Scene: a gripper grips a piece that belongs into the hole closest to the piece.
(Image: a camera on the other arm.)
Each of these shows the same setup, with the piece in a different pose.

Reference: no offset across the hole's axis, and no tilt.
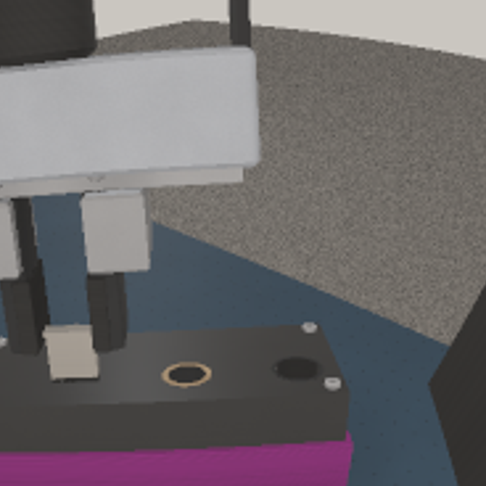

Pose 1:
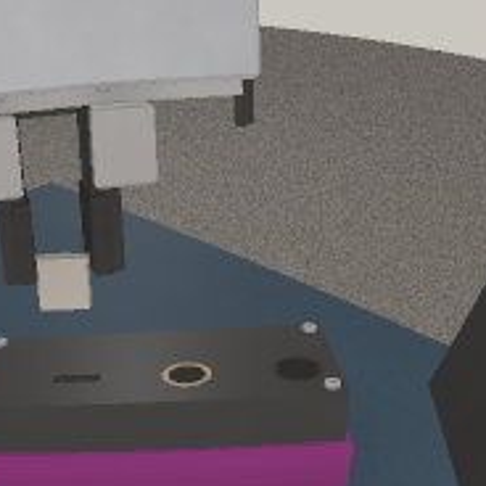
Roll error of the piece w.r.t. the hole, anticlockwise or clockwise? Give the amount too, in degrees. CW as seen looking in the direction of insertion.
clockwise, 1°

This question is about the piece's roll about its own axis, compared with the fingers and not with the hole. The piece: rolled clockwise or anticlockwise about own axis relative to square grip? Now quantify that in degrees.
clockwise, 16°

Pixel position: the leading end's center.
[66, 307]

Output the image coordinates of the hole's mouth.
[76, 378]

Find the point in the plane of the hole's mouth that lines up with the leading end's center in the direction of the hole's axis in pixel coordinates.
[75, 380]

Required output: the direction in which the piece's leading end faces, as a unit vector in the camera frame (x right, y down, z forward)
[0.06, 0.91, 0.41]
